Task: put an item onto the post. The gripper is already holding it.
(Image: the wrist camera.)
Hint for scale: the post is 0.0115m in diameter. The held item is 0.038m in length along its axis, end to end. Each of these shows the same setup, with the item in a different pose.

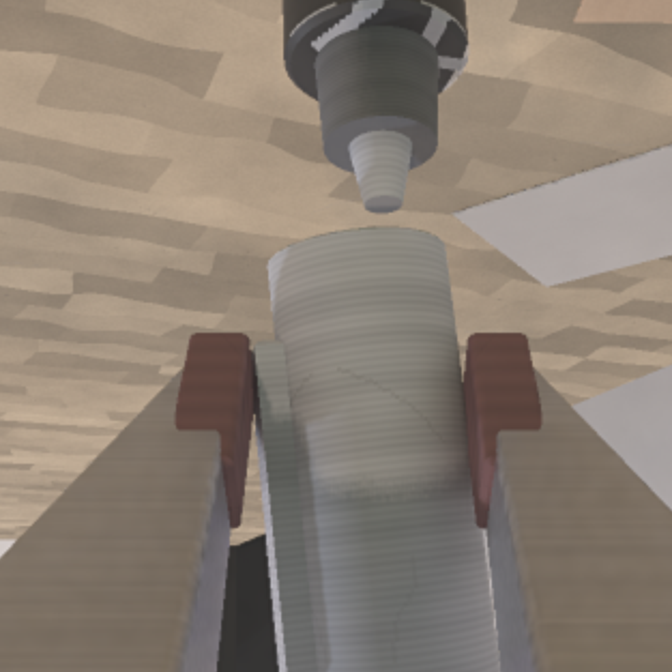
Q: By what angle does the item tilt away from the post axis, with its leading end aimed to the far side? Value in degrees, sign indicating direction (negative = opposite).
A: -7.7
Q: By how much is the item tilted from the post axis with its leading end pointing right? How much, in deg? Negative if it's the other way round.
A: -4.2
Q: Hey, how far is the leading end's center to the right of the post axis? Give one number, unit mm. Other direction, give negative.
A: -2.6
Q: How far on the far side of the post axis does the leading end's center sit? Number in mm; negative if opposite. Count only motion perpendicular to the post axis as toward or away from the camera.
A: +1.8
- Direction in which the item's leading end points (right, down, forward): [-0.11, -0.98, 0.15]

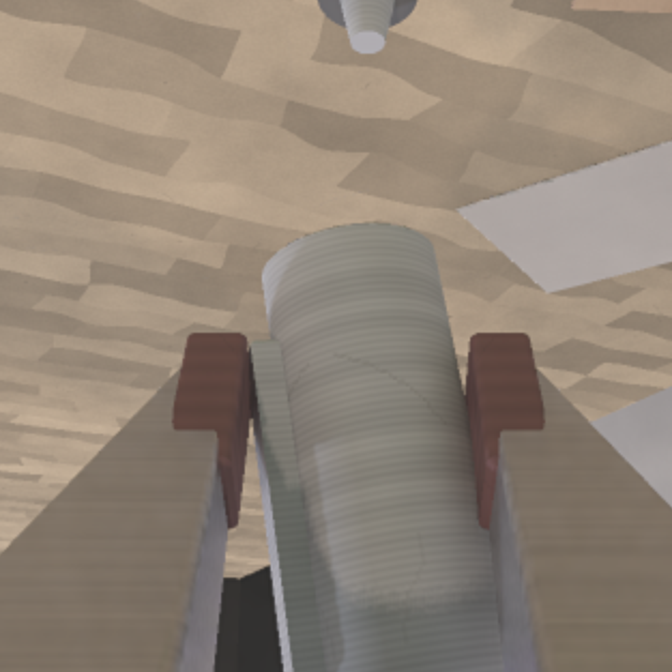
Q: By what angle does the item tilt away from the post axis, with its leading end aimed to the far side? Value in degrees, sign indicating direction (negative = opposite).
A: -0.2
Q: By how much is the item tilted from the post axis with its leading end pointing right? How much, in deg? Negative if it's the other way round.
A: -8.9
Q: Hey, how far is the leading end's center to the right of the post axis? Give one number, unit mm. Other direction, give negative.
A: -1.8
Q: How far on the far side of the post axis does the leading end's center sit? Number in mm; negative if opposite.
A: -0.1
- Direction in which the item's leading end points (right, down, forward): [-0.16, -0.93, 0.33]

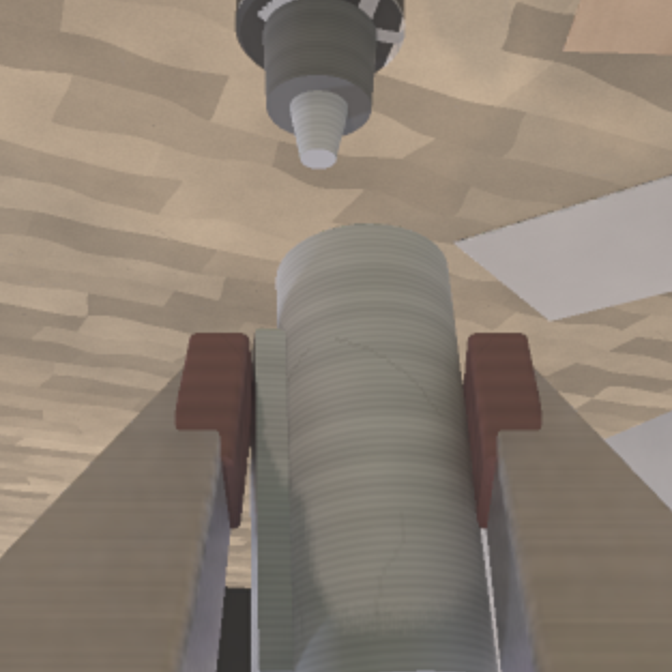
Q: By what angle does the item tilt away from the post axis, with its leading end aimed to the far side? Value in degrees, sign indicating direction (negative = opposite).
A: +9.2
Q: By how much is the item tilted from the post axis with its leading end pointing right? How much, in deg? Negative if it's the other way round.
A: -3.1
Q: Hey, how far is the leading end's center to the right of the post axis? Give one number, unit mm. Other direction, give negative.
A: +4.2
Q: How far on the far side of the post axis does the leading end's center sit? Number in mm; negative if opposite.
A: +0.8
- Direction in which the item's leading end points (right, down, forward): [-0.06, -0.88, 0.48]

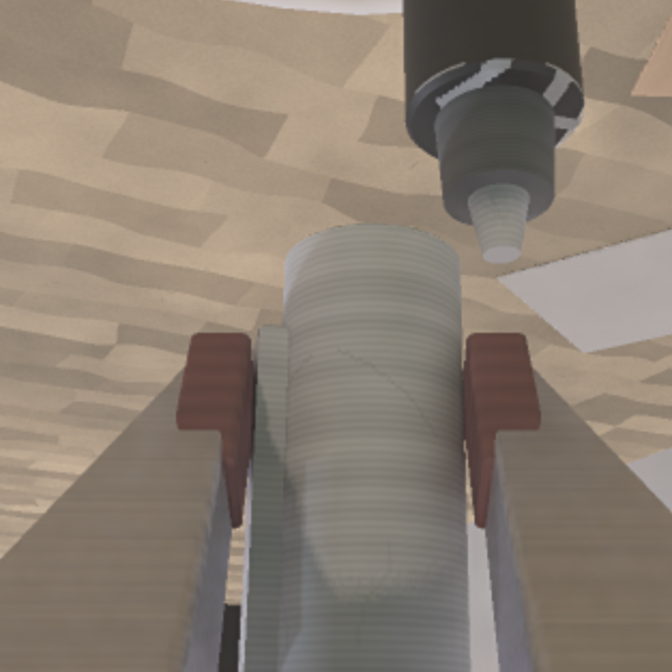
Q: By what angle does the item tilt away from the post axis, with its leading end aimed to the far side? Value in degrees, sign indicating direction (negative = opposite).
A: -1.1
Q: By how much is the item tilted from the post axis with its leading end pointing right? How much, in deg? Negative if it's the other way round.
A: +0.7
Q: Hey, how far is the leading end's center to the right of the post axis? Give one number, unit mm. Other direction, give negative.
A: -11.8
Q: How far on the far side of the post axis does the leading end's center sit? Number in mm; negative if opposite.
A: -1.1
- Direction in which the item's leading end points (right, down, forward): [0.01, -0.95, 0.32]

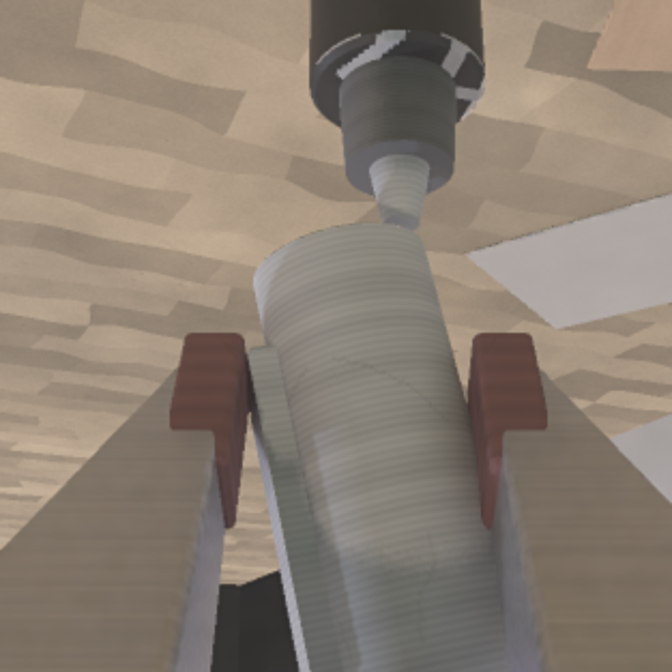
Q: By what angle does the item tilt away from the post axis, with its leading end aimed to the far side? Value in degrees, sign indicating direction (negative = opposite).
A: -0.8
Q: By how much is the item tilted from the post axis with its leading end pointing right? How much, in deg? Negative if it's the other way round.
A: -11.8
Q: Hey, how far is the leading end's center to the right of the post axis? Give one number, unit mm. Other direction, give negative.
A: -5.8
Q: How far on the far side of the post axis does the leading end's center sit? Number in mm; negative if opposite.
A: -0.5
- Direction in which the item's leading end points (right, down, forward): [-0.22, -0.93, 0.30]

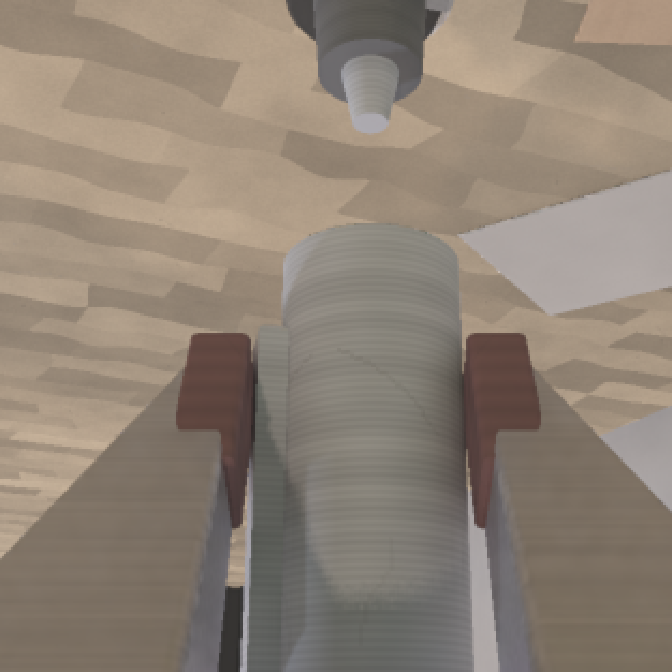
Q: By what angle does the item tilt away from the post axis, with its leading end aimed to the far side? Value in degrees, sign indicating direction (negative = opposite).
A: 0.0
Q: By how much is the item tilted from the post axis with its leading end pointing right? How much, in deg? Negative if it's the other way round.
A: 0.0
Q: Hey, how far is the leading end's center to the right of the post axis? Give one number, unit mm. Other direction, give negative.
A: 0.0
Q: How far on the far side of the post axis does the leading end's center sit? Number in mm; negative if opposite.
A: 0.0
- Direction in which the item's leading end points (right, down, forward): [0.00, -0.94, 0.34]

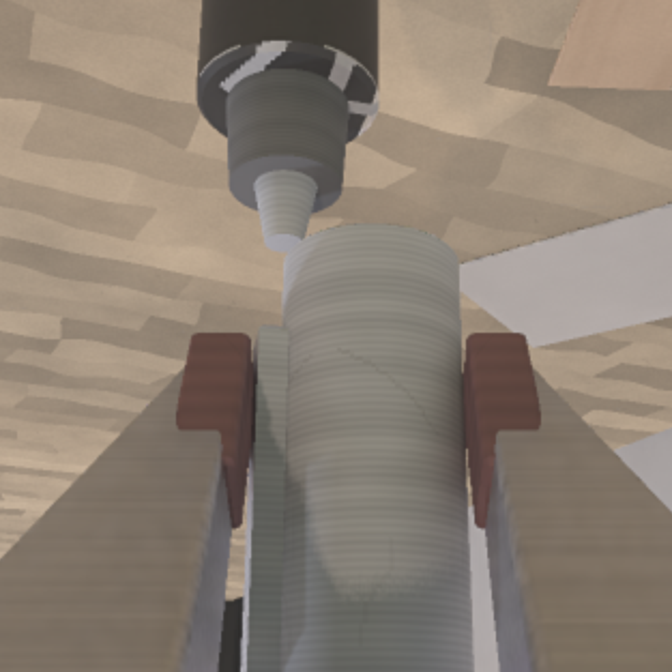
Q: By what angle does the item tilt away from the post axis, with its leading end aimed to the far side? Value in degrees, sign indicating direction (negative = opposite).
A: 0.0
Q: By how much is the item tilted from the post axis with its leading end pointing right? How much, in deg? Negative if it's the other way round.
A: 0.0
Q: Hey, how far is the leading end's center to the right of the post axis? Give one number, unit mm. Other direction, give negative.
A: +7.9
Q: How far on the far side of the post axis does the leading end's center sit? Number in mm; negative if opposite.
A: +2.4
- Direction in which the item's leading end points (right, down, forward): [0.00, -0.94, 0.34]

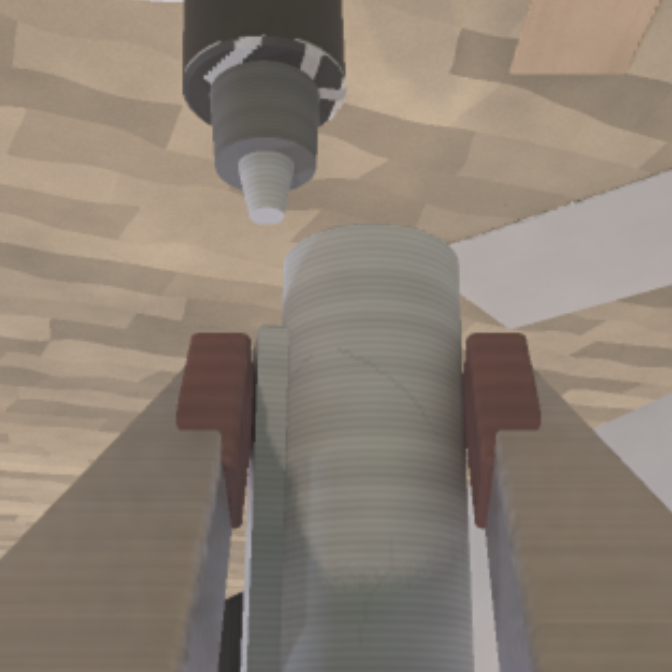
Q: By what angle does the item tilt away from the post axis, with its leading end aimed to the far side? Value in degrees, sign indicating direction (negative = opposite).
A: 0.0
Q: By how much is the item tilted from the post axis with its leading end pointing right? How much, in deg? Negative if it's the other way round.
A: +2.6
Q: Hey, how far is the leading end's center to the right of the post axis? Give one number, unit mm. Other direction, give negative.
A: +9.8
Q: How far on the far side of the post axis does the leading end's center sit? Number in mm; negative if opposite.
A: -6.2
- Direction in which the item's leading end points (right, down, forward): [0.00, -0.94, 0.34]
